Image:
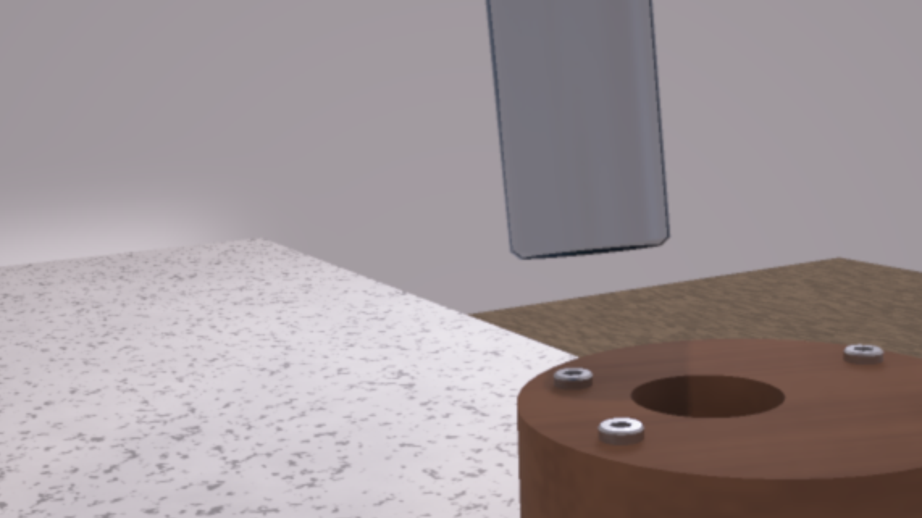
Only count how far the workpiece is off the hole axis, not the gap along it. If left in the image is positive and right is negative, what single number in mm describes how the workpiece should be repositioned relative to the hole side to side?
-16.3 mm

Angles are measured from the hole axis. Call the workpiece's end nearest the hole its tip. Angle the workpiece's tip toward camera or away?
away

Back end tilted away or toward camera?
away

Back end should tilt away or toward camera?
toward

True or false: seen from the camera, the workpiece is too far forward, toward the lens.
True

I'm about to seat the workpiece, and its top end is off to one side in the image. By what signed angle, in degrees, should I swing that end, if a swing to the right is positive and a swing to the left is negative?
5°

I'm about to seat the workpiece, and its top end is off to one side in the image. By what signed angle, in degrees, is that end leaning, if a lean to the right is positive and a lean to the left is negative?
-5°

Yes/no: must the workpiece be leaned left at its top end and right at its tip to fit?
no
